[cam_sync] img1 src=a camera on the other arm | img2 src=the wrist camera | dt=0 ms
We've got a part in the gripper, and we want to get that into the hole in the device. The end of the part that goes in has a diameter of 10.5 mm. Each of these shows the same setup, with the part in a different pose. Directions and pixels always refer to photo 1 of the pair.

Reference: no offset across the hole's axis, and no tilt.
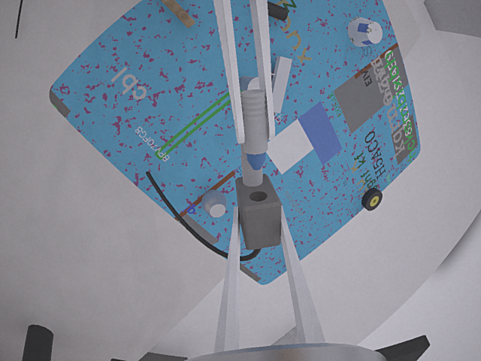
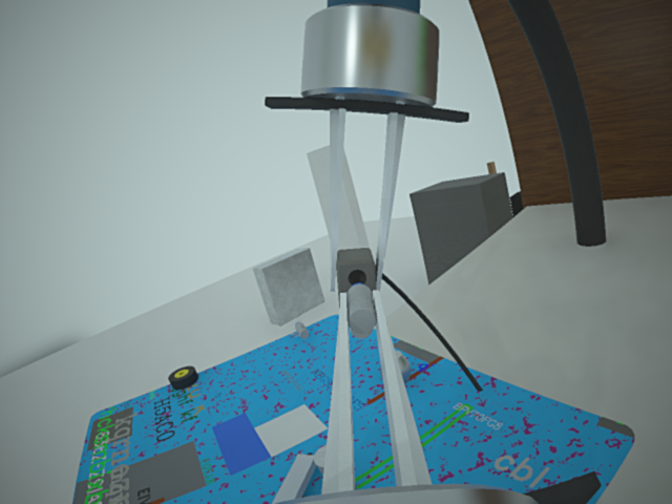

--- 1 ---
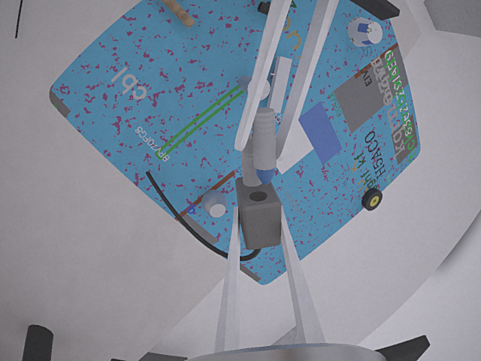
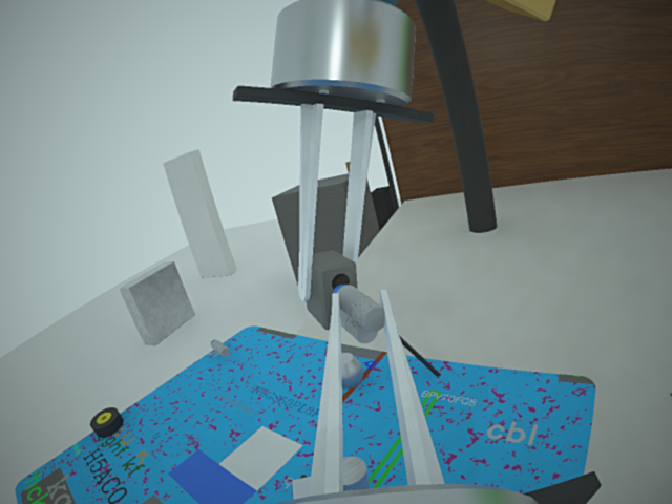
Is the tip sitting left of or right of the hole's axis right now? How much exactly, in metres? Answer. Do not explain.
right, 0.0048 m
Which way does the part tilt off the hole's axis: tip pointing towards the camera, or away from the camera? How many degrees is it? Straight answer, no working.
0 degrees
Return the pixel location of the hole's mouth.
(258, 196)
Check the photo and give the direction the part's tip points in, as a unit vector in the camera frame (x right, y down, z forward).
[0.08, 0.87, 0.49]

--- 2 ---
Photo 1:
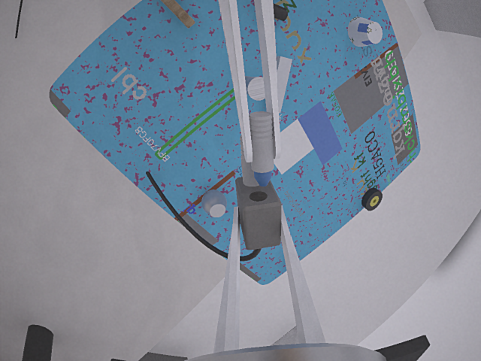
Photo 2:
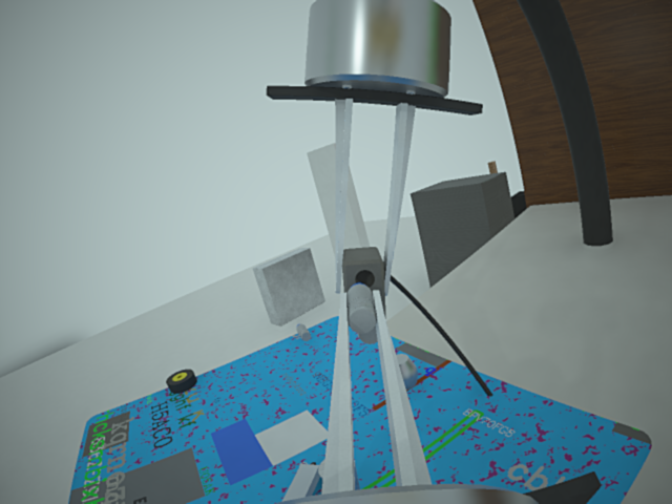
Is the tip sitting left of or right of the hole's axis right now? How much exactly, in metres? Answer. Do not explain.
right, 0.0033 m
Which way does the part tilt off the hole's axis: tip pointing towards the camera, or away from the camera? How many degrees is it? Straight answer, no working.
0 degrees
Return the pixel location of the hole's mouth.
(258, 196)
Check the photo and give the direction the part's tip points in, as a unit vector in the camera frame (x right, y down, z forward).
[0.08, 0.87, 0.49]

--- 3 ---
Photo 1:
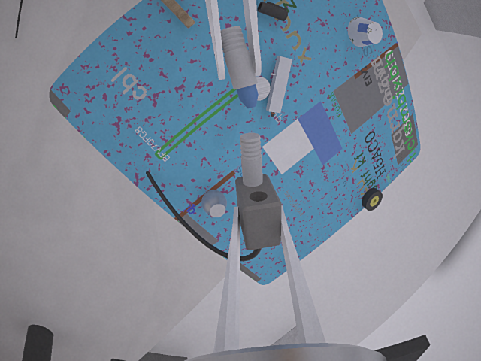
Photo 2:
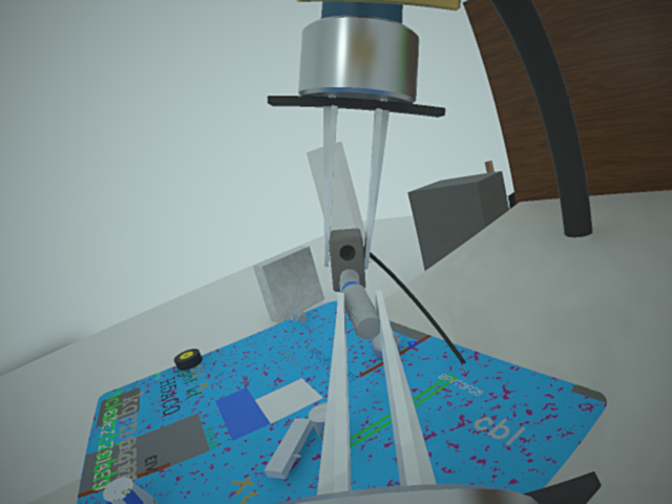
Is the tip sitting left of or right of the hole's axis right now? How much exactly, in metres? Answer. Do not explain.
left, 0.0008 m
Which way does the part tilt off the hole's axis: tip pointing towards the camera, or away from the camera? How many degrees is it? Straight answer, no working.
towards, 7 degrees
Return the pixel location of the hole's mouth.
(258, 196)
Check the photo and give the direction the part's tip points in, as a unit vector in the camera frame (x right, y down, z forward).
[0.27, 0.89, 0.36]

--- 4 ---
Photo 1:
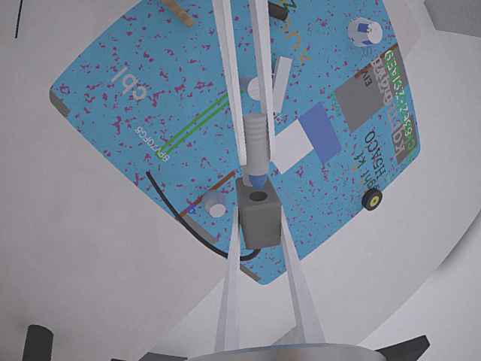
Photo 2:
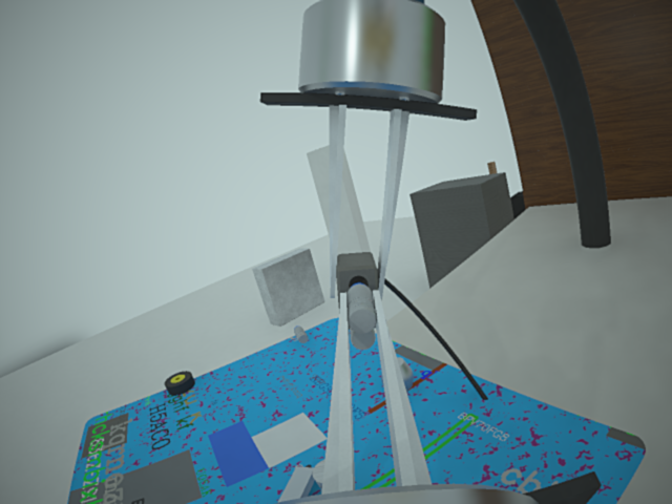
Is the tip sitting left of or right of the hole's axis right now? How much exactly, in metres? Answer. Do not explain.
right, 0.0002 m
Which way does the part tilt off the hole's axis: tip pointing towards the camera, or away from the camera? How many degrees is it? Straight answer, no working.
0 degrees
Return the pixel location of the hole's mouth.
(258, 196)
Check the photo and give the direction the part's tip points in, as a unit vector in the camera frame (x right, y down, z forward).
[0.08, 0.87, 0.50]
